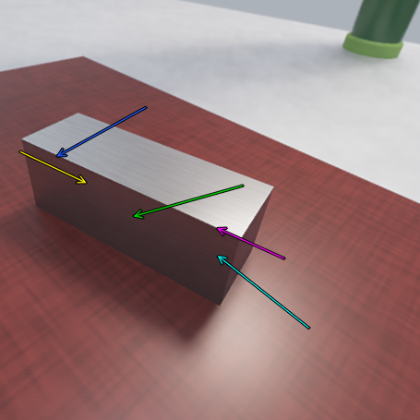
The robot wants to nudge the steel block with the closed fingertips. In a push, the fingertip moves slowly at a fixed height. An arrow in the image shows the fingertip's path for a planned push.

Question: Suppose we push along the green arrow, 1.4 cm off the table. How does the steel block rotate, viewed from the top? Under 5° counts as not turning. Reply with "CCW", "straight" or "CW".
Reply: CW
